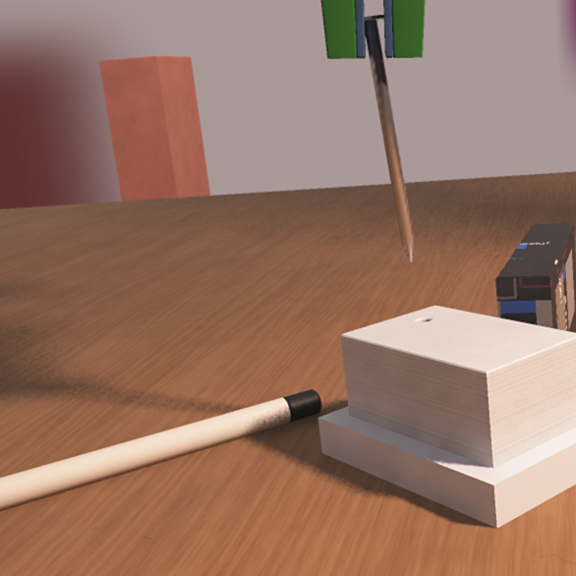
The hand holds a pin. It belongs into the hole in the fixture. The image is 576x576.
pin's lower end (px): [411, 261]
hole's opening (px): [423, 319]
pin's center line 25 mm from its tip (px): [397, 182]
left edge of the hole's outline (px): [416, 320]
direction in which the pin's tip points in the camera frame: [0.15, 0.96, 0.23]
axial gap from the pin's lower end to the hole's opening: 19 mm
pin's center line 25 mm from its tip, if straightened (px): [404, 182]
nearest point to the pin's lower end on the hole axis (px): [418, 260]
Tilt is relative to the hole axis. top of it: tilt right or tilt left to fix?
right
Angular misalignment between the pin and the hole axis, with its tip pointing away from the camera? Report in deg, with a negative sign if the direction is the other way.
0
